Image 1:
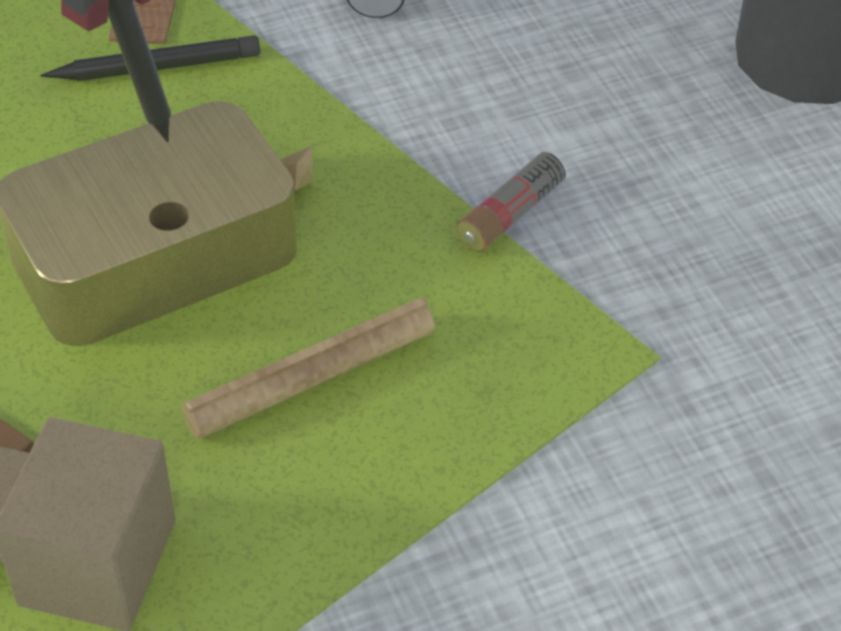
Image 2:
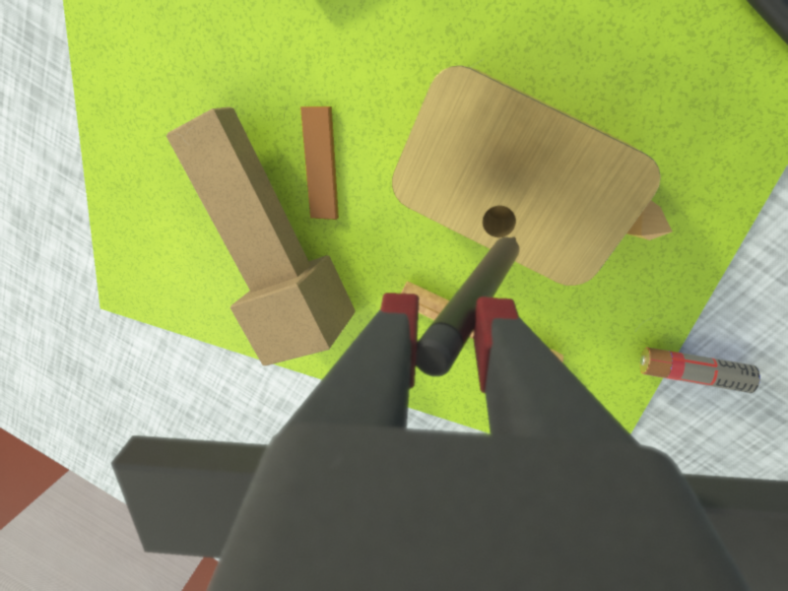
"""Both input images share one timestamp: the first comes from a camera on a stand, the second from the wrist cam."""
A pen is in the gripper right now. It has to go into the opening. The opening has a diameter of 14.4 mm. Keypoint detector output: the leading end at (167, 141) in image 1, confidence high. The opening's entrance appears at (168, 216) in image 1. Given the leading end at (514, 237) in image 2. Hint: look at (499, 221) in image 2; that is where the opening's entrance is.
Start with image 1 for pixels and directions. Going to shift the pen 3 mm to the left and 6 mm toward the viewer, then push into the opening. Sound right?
Not yet. Swing the pen's tail end 8° to the right and 7° away from the viewer, pivoting on its leading end. Then make that move, and guide it straight in.
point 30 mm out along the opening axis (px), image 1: (160, 155)
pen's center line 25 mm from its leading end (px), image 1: (151, 94)
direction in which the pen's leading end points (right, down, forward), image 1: [0.09, 0.54, 0.84]
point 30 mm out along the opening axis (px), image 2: (495, 243)
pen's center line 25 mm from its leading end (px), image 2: (499, 259)
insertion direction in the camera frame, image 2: [0.24, -0.41, 0.88]
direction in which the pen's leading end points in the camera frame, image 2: [0.41, -0.38, 0.83]
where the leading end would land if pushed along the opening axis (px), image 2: (515, 216)
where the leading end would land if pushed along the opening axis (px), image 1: (175, 202)
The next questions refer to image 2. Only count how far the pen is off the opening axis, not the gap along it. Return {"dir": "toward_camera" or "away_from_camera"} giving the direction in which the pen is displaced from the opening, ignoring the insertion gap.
{"dir": "toward_camera"}
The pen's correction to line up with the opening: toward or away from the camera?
Away
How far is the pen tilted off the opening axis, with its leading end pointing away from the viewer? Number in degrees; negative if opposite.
1
